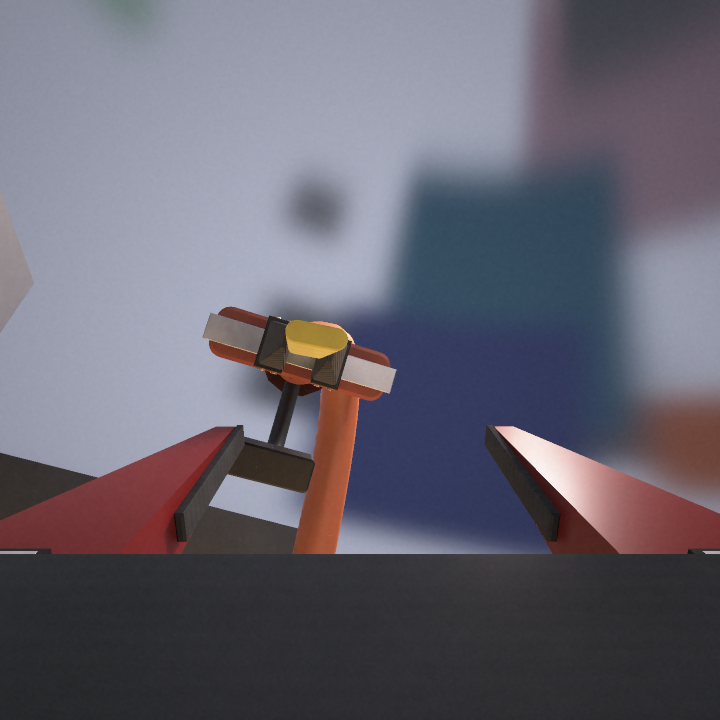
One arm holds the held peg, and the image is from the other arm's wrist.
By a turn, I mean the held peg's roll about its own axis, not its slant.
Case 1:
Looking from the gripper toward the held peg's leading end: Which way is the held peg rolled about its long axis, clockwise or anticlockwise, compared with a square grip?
clockwise
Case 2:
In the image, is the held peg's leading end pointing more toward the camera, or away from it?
toward
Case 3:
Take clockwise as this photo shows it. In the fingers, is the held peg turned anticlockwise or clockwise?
anticlockwise
